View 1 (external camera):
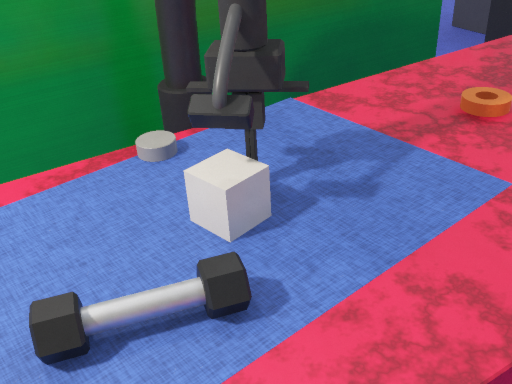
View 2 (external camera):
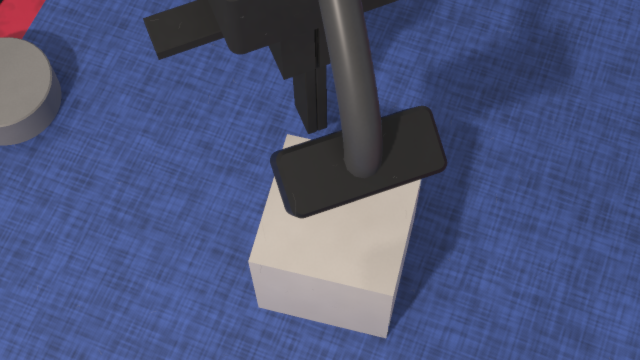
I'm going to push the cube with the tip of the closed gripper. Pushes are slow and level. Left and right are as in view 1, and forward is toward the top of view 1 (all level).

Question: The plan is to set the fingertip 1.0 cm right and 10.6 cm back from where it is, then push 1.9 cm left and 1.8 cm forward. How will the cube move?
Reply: It slides along with almost no turn.
